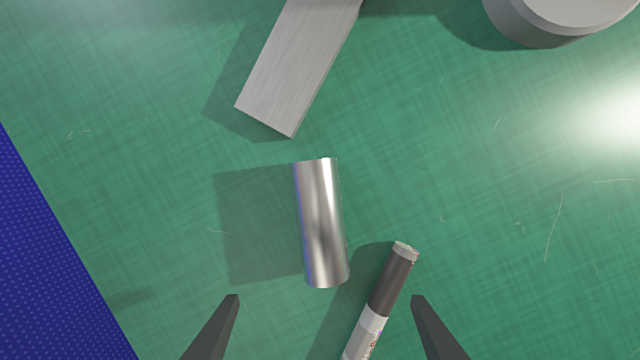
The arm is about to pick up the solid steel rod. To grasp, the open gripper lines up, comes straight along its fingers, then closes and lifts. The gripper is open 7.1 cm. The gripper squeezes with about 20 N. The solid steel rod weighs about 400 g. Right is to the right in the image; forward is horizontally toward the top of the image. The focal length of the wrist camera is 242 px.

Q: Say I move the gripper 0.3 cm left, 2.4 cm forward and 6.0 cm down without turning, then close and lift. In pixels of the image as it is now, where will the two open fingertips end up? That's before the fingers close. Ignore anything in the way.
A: [265, 211] and [374, 210]

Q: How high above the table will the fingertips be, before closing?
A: 0.9 cm

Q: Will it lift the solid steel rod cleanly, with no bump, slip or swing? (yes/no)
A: yes

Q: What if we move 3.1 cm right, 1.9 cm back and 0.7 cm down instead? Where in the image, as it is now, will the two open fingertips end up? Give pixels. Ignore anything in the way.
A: [313, 331] and [473, 332]

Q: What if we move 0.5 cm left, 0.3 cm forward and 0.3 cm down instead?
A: [229, 287] and [396, 287]

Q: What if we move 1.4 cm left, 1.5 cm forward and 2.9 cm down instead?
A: [229, 241] and [364, 241]

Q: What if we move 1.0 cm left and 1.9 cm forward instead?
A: [212, 255] and [386, 255]
